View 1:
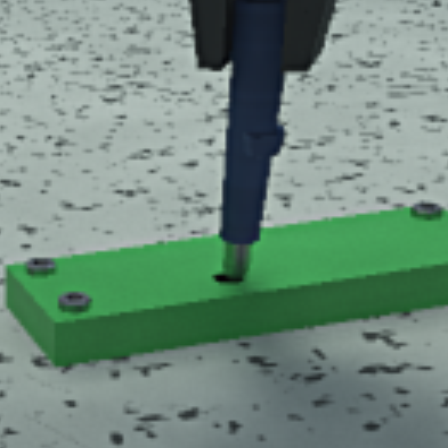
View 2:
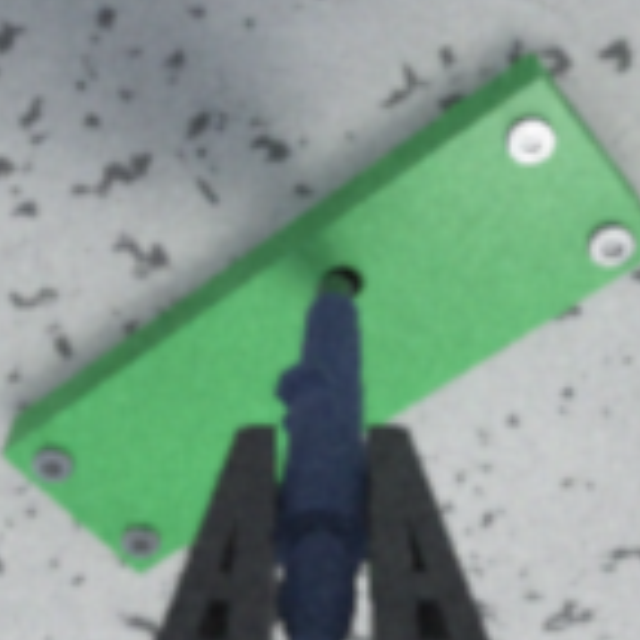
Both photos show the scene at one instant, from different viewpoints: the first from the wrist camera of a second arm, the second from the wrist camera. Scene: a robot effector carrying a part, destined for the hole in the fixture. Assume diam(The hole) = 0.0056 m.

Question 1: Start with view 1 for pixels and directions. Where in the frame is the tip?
[234, 276]
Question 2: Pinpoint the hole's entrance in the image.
[228, 278]
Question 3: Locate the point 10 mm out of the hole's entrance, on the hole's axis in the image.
[232, 227]
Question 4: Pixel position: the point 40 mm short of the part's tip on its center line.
[259, 57]
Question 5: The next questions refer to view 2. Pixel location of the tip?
[334, 285]
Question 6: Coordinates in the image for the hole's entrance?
[343, 283]
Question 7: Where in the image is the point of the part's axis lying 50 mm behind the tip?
[320, 550]
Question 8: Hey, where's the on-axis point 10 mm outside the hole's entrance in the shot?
[343, 324]
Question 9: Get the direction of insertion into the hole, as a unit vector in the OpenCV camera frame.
[0.01, -0.53, 0.85]
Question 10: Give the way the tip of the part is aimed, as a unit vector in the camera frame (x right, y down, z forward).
[0.04, -0.53, 0.85]
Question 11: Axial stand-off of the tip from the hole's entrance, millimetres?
0.4 mm
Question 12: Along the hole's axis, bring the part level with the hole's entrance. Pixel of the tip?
[334, 283]
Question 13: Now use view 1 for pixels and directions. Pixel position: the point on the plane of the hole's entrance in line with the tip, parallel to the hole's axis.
[234, 278]
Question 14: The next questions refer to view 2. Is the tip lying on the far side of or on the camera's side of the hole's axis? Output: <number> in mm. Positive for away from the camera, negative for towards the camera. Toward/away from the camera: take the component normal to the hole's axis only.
0.1
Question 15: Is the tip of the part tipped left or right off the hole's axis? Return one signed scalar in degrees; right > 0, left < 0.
2
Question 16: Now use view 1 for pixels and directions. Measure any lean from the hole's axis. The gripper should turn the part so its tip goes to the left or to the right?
So the tip goes to the right.
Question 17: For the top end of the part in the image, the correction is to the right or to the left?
left
